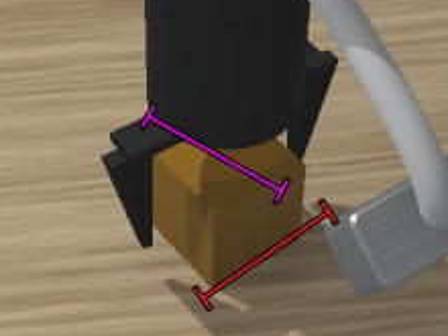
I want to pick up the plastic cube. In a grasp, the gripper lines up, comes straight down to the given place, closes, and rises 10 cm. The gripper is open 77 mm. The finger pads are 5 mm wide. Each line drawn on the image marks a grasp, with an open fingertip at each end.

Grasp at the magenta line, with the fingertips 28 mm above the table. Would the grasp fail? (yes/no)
yes
